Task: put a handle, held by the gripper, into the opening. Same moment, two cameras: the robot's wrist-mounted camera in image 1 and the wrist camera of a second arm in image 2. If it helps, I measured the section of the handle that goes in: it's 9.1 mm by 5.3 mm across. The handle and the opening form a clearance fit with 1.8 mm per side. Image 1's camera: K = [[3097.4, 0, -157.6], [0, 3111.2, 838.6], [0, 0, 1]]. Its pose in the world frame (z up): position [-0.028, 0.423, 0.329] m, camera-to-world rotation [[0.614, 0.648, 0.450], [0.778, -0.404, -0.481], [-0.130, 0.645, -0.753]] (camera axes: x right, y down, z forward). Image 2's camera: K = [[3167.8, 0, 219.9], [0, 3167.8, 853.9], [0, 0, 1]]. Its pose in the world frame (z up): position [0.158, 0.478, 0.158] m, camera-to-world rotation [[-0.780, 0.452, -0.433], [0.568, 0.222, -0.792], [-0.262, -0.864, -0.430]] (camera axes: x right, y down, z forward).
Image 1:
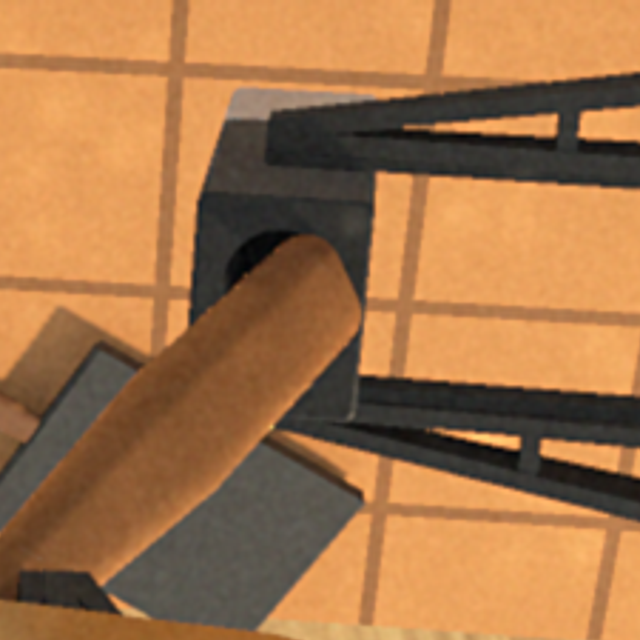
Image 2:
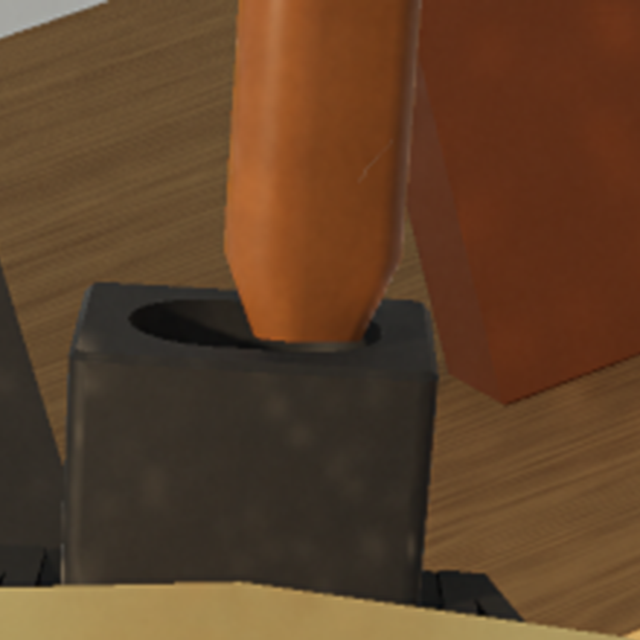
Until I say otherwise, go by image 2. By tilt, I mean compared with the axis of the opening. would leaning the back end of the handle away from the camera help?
no
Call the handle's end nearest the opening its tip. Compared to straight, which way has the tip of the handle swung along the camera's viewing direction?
Toward the camera
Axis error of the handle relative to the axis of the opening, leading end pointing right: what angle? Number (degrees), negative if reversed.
0
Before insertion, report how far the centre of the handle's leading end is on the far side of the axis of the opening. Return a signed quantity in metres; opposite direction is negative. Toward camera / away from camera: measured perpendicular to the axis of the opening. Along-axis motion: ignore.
-0.0037
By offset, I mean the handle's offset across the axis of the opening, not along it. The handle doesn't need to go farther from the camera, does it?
Yes, it does.
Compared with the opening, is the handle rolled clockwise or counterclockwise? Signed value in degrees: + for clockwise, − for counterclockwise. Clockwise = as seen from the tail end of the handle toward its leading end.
-30
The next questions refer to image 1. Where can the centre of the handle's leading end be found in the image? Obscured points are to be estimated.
(326, 282)
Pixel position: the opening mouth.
(276, 309)
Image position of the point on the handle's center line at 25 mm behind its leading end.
(259, 348)
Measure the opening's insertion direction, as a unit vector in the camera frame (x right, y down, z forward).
[0.17, -0.37, 0.91]
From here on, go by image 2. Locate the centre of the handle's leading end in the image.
(307, 338)
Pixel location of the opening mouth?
(256, 325)
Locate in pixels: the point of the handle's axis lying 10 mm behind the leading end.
(322, 126)
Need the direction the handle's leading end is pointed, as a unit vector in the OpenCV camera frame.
[-0.06, 0.96, 0.26]
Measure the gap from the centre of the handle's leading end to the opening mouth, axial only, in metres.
0.0005
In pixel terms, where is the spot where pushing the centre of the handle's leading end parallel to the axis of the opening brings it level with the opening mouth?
(306, 348)
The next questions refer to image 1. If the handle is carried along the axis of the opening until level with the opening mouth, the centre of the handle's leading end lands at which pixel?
(326, 280)
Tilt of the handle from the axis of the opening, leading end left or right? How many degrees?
10 degrees right
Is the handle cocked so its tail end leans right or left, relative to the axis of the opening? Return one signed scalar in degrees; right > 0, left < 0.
-10
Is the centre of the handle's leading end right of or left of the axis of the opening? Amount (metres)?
0.0038 m right
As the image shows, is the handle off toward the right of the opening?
Yes
